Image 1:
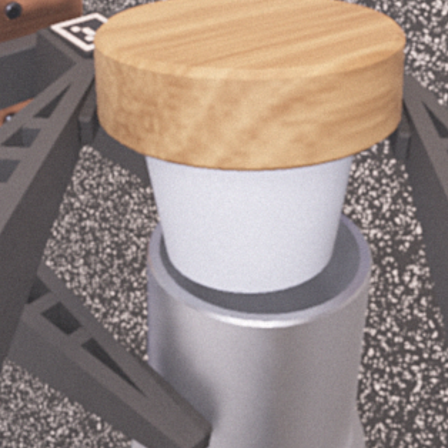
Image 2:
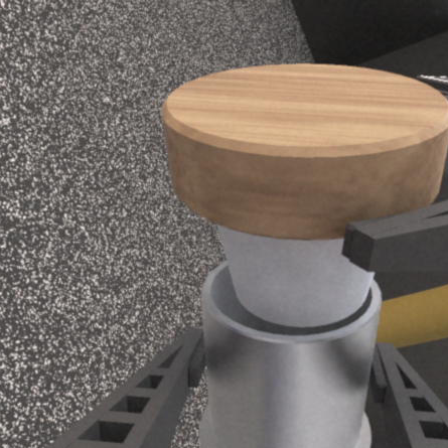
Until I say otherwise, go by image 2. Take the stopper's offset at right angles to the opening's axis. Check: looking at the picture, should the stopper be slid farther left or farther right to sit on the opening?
Farther left
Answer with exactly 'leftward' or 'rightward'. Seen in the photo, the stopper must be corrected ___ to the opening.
leftward
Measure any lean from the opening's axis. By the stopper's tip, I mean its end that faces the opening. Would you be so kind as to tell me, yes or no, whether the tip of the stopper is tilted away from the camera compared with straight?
Yes
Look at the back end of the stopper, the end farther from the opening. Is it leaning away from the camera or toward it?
Toward it
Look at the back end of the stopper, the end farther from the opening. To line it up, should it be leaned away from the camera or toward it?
Away
